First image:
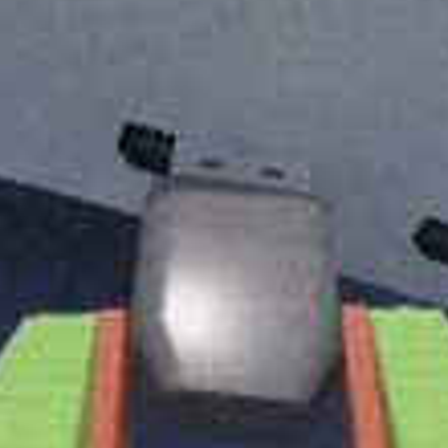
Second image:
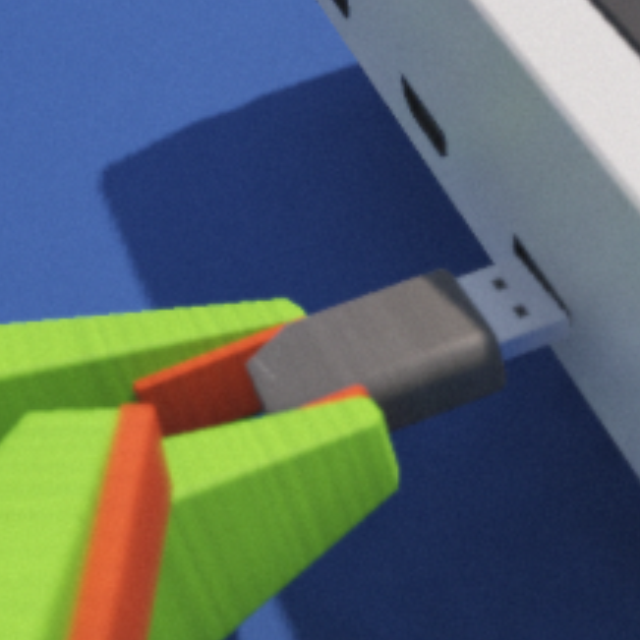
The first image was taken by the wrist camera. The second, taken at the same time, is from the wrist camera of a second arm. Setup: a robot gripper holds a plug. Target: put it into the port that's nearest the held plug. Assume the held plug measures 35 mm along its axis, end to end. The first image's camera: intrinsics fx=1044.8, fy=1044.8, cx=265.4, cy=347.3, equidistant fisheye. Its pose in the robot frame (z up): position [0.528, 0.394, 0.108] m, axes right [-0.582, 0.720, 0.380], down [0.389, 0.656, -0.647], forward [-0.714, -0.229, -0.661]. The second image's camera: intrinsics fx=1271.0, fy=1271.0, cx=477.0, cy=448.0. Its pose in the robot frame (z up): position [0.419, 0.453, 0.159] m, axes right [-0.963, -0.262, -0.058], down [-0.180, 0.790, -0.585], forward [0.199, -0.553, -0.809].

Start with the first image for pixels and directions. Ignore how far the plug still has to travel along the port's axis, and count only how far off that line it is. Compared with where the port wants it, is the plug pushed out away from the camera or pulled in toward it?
Pulled in
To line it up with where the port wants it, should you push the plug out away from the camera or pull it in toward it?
Push out
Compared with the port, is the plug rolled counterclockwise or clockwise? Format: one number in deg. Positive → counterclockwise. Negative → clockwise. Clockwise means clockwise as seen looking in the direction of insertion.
12
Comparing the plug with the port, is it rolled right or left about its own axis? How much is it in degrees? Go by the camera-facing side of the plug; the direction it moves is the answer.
Left, 12 degrees
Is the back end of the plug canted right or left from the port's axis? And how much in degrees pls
Left, 1 degree
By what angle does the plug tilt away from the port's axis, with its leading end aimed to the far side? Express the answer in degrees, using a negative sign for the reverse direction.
1
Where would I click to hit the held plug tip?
(238, 162)
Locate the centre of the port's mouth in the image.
(184, 161)
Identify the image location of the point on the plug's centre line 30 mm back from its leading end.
(232, 370)
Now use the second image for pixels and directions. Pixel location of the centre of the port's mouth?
(541, 286)
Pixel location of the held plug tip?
(545, 300)
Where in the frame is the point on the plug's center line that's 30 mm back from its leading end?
(305, 389)
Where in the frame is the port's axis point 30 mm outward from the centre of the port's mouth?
(312, 376)
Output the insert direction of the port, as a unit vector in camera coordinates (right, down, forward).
[0.90, -0.37, 0.21]
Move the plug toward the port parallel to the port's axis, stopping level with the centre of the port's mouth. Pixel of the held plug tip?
(559, 295)
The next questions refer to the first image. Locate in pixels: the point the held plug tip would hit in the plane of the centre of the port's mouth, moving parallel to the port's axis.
(238, 151)
